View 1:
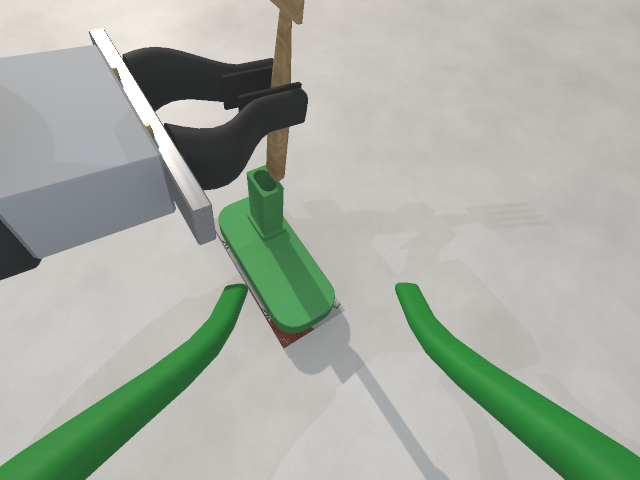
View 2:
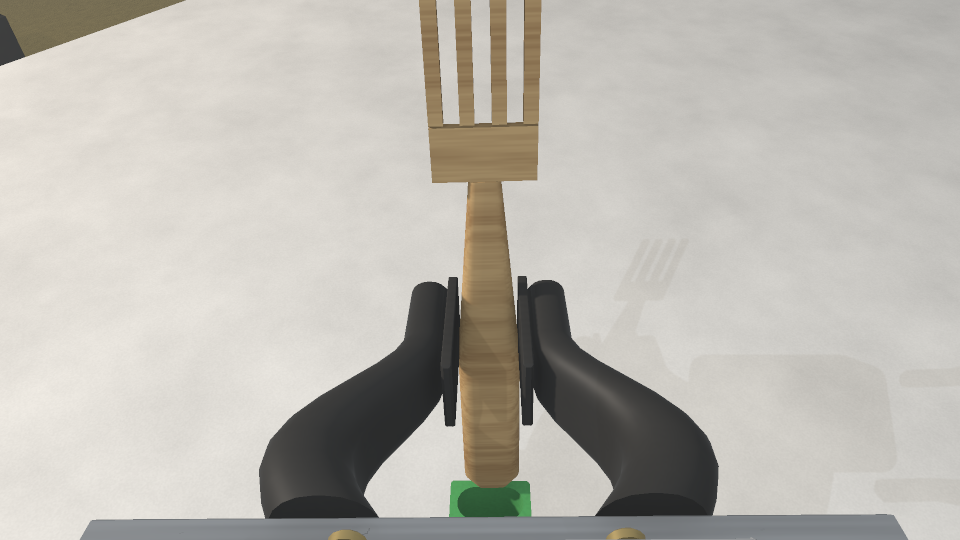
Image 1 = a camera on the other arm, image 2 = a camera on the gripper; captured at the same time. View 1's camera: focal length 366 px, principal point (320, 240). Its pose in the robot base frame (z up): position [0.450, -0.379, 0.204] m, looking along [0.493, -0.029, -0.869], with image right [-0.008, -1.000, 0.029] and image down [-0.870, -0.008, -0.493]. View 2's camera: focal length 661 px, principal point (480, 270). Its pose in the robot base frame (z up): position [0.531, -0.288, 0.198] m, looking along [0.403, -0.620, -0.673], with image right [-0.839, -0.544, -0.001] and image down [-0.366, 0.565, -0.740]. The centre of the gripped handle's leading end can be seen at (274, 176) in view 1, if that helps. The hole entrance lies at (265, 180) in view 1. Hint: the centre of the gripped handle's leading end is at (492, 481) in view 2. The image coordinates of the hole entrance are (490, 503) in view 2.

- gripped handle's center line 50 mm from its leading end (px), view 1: (280, 91)
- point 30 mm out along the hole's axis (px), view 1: (263, 136)
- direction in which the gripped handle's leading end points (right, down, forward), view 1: [-0.15, 0.58, 0.80]
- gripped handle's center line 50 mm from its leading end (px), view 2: (488, 318)
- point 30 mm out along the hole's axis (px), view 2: (491, 419)
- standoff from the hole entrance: 0.3 mm
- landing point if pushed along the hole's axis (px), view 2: (492, 482)
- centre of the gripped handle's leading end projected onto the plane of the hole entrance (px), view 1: (274, 177)
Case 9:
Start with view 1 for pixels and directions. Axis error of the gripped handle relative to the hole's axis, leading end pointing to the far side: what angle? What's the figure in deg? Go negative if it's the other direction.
-3
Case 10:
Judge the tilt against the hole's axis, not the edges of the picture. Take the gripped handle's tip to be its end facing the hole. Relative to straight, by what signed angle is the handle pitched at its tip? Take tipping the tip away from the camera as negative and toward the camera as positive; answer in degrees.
+3°
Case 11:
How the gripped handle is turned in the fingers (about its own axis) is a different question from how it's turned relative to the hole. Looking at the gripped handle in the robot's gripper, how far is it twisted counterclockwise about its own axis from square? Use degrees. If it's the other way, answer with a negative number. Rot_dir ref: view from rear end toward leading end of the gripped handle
1
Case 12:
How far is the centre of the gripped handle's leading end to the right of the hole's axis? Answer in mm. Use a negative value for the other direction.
5.2
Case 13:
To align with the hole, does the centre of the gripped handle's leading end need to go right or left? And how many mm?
left, 5.2 mm
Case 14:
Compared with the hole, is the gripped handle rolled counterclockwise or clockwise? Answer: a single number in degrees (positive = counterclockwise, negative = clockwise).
1
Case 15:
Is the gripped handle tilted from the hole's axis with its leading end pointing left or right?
left
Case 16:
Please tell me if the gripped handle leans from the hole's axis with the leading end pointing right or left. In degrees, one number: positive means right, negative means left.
-3
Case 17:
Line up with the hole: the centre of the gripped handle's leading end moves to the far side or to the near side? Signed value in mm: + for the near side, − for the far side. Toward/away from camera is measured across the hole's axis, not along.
2.3
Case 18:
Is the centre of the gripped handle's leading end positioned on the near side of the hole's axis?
no
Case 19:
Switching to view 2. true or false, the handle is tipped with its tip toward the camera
true
